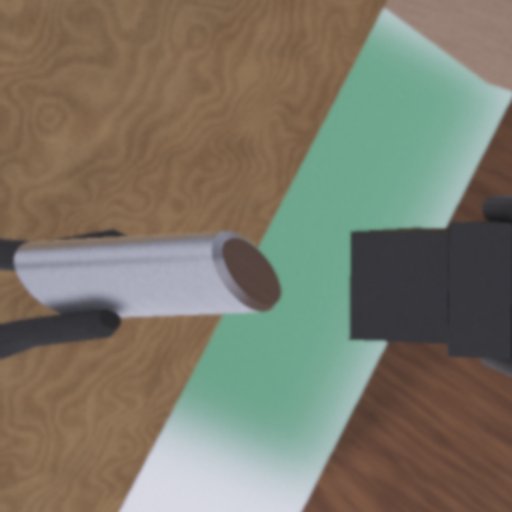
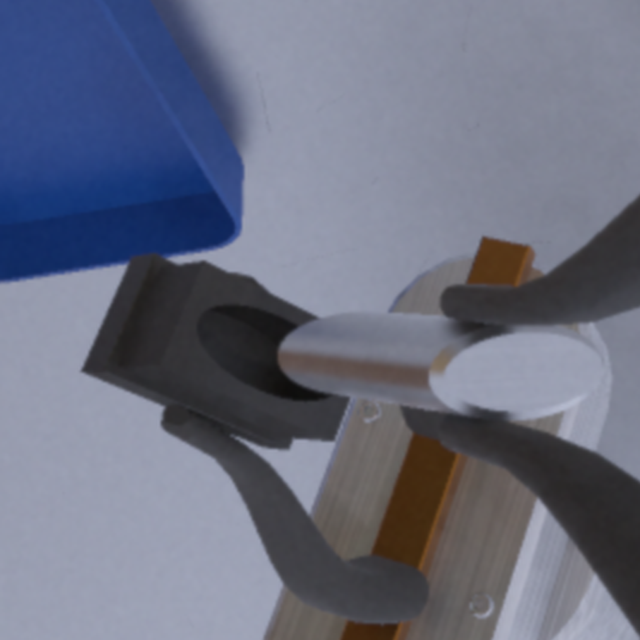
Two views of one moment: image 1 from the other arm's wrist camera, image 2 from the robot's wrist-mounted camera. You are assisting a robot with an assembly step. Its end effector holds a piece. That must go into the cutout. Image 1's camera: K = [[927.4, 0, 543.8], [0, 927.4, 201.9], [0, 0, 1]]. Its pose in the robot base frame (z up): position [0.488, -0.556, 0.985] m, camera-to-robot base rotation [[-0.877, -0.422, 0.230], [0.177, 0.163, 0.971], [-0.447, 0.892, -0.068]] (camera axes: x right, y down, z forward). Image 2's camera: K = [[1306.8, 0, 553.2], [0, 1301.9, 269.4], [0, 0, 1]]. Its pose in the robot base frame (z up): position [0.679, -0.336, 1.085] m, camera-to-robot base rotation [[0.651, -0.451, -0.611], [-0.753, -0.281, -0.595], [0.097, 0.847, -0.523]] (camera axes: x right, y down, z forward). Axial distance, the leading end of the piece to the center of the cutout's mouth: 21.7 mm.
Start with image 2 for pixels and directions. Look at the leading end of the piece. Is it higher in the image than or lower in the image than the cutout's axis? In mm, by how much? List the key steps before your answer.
Tip at (358, 352), cutout at (271, 354)
Gap along the axis ≈ 21.7 mm
Pushed straight in, it lands at (277, 353)
Its miss has a component of 0.3 px up in the image
Scale that way ≈ 7.22 px/mm
Offset = 0.3 / 7.22 = 0.0 mm
Answer: 0.0 mm

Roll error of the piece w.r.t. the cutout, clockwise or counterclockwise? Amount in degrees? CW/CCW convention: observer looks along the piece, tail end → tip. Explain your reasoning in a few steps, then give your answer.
Across its tip, its midline runs from (357, 384) to (358, 319)
Matched to the cutout, that would run from (345, 382) to (370, 322)
So it's rolled about 25° counterclockwise
Answer: counterclockwise, 25°

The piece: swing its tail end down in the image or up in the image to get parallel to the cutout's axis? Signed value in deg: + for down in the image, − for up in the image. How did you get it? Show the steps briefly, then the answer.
Tip at (358, 352)
30 mm back along its center line: (499, 368)
If it were straight, that would be at (501, 350)
The difference has a component of 18.3 px down in the image
At about 9.27 px/mm, that's 18.3 / 9.27 = 2.0 mm
Its tail end leans asin(2.0 / 30) = 4° that way, so its tip points up in the image
Answer: -4

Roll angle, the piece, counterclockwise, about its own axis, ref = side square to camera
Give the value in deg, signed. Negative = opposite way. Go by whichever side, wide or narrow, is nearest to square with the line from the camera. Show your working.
Across its tip, its midline runs from (357, 384) to (358, 319)
Square to the camera, that would run from (353, 384) to (362, 320)
So it's rolled about 8° counterclockwise
Answer: 8

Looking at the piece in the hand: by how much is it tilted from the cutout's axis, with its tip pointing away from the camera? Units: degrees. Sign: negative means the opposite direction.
1

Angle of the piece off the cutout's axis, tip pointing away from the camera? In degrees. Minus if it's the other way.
1
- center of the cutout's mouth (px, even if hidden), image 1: (384, 278)
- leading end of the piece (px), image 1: (253, 272)
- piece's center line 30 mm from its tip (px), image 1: (84, 280)
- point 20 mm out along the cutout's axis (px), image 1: (265, 275)
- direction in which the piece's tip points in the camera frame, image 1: [0.99, -0.05, -0.16]
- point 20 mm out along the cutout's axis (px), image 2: (345, 352)
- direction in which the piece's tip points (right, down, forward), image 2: [-0.62, -0.01, 0.78]
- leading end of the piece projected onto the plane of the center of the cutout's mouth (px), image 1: (383, 276)
